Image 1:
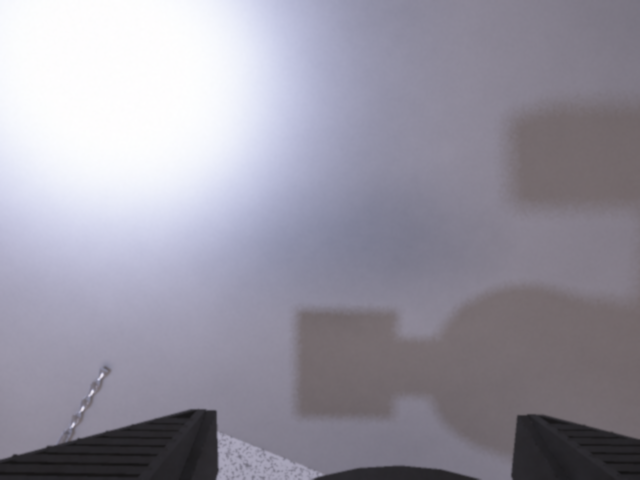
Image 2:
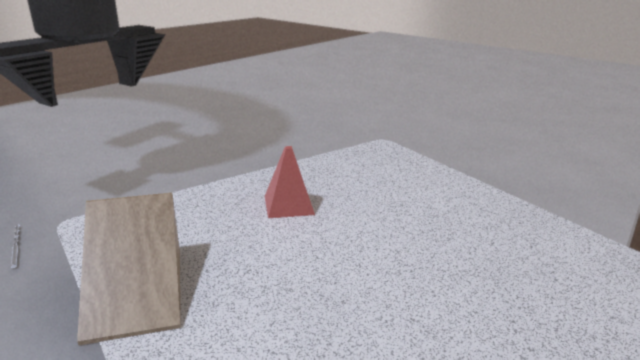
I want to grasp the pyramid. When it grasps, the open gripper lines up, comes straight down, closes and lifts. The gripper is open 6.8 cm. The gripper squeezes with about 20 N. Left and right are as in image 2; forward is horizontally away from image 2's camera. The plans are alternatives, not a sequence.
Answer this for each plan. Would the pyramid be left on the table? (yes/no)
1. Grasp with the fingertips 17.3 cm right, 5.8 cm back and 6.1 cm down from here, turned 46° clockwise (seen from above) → no
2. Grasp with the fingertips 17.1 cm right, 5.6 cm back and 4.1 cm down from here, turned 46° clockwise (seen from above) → no
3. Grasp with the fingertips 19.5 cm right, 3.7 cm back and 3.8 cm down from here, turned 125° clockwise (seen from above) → yes
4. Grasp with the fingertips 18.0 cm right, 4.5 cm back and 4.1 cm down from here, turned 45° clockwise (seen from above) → no
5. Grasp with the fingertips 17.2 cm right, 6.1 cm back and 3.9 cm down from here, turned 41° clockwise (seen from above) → yes
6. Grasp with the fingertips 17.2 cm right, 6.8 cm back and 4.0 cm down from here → yes
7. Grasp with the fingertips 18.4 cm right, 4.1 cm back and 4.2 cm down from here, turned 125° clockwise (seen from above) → yes
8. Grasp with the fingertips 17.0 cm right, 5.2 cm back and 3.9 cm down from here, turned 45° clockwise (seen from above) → no
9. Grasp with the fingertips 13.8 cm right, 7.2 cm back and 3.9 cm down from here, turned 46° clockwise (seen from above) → yes
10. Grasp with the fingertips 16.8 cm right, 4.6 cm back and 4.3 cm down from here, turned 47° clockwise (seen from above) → no
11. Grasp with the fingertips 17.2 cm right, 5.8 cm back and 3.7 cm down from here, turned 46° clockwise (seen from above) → no
